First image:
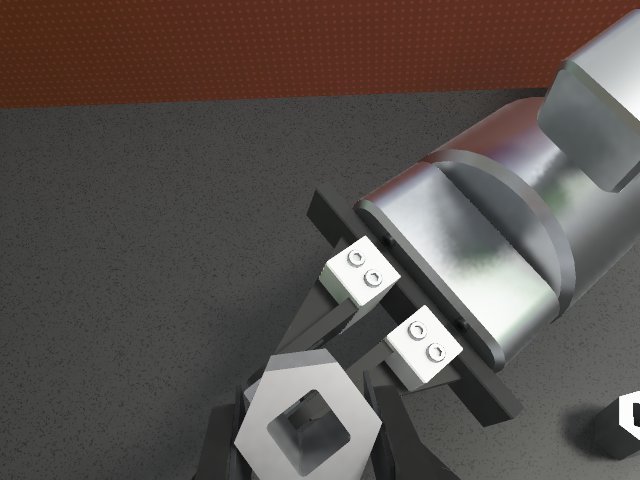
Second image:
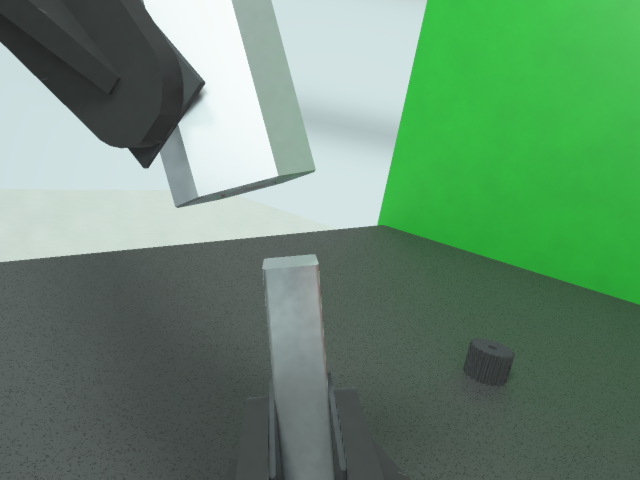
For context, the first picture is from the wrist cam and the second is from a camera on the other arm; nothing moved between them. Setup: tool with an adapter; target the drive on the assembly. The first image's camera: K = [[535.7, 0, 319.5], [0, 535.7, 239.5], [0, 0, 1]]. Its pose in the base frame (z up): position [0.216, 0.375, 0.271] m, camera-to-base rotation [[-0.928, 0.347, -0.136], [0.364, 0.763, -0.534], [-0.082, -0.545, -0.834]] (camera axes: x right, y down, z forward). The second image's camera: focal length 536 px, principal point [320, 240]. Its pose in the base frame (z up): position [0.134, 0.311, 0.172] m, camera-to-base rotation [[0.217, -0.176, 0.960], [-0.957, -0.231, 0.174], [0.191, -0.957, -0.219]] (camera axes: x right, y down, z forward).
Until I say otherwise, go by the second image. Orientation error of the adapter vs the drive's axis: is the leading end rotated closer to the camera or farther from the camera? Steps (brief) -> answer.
If it were straight, the adapter would be seen about 87° from end-on
It's seen about 93° from end-on
Its back end leans 93 - 87 = 6° farther from the camera, so its leading end points closer to the camera
So: Closer
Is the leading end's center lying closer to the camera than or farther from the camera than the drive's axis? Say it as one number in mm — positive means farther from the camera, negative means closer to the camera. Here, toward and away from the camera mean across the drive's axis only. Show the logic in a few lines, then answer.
Leading end at [246, 190], drive at [290, 261]
Gap along the axis ≈ 13.4 mm
Pushed straight on, it lands at [254, 270]
Its miss has a component of 6.0 px closer to the camera
Scale that way ≈ 1.2 px/mm
Offset = 6.0 / 1.2 = 5.0 mm
So: -5.0
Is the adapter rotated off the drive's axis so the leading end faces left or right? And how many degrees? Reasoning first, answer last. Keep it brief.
Leading end at [246, 190]
20 mm back along its center line: [212, 67]
If it were straight, that would be at [233, 60]
The difference has a component of 22.1 px left
At about 6.46 px/mm, that's 22.1 / 6.46 = 3.4 mm
Its back end leans asin(3.4 / 20) = 10° that way, so its leading end points right
So: Right, 10°
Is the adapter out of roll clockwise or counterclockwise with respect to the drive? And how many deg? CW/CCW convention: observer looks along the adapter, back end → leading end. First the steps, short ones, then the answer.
Across its leading end, its midline runs from [180, 207] to [311, 172]
Matched to the drive, that would run from [179, 207] to [311, 172]
So it's rolled about 1° clockwise
So: Clockwise, 1°
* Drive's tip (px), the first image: [271, 395]
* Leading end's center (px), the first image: [304, 400]
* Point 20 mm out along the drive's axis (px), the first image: [264, 391]
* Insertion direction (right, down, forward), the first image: [-0.02, 0.32, 0.95]
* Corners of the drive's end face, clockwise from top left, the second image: [263, 258], [315, 254], [318, 264], [261, 269]
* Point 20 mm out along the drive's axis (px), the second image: [280, 145]
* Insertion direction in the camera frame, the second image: [0.08, 0.98, 0.16]
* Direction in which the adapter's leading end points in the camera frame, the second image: [0.25, 0.96, 0.08]
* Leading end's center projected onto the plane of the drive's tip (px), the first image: [304, 402]
